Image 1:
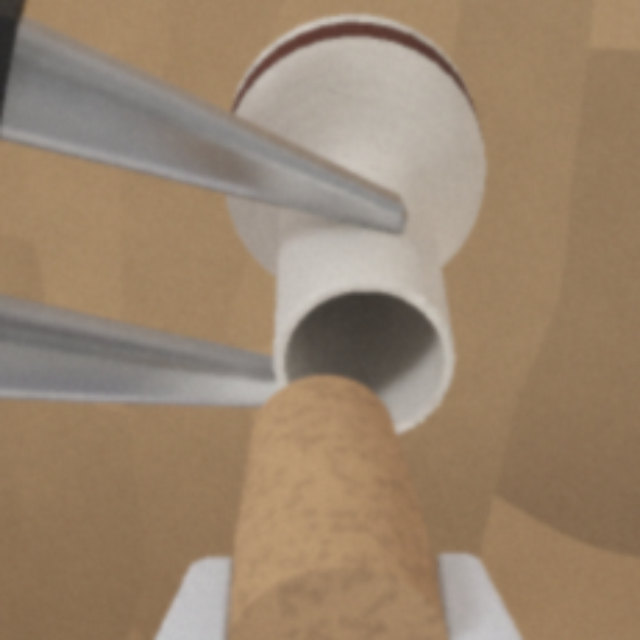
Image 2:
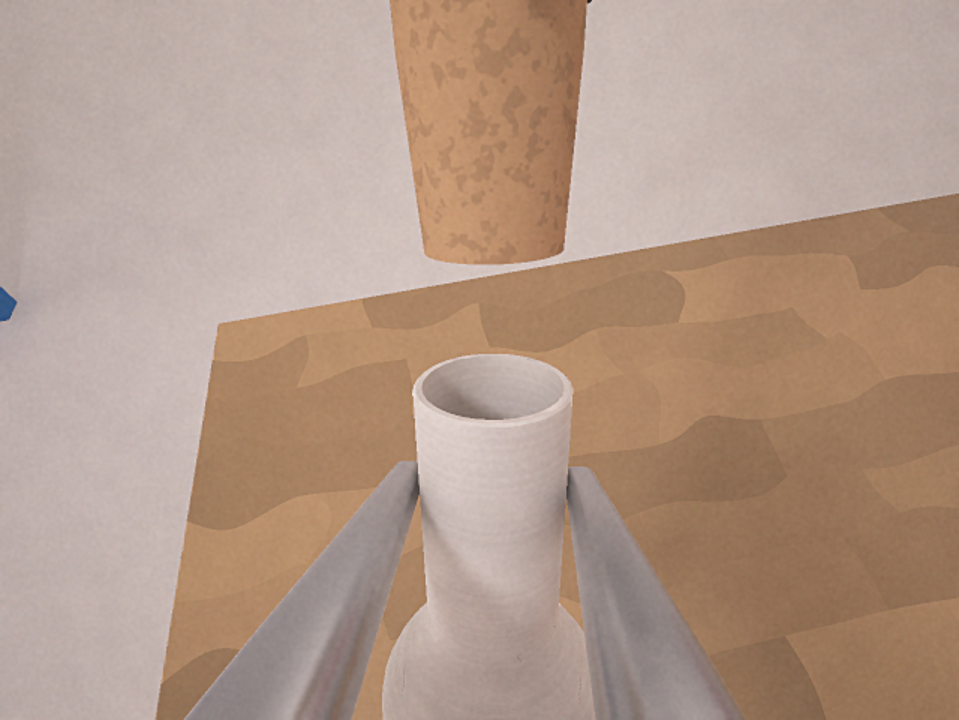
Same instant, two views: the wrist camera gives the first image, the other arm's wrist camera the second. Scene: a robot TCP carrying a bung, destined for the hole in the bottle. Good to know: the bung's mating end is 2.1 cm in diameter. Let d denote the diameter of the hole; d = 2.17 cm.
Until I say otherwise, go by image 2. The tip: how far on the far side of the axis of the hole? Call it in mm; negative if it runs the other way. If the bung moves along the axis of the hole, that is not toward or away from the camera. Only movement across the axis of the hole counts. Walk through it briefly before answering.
Image 2: tip at [493, 249], hole at [492, 384]
Image 1: tip at [323, 440], hole at [364, 364]
Let g be the gap along the axis, d the offset away from image 2's camera, and s the offset to the right in image 2
s ≈ 0.2 mm
In image 2 it looks 17.2 mm out along the axis: 0.9 g + 0.45 d = 17.2
In image 1 it looks -5.5 mm across the axis (right is positive): 0.96 d - 0.29 s = -5.5
Solving: g = 21.9 mm, d = -5.7 mm
So: -5.7
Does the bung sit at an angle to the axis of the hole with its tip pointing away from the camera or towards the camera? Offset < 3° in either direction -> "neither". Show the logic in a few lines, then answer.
If it were straight, the bung would be seen about 77° from end-on
It's seen about 79° from end-on
Its rear end leans 79 - 77 = 2° away from the camera, so its tip points towards the camera
So: neither
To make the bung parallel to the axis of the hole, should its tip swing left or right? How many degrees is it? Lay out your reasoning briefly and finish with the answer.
Tip at [493, 249]
20 mm back along its center line: [489, 72]
If it were straight, that would be at [493, 72]
The difference has a component of 4.0 px left
At about 8.84 px/mm, that's 4.0 / 8.84 = 0.5 mm
Its rear end leans asin(0.5 / 20) = 1° that way, so its tip points right
So: 1° left
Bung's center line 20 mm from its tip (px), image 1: [329, 528]
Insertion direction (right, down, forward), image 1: [0.00, -0.58, 0.82]
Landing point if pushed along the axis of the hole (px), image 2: [493, 401]
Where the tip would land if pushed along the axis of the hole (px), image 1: [323, 356]
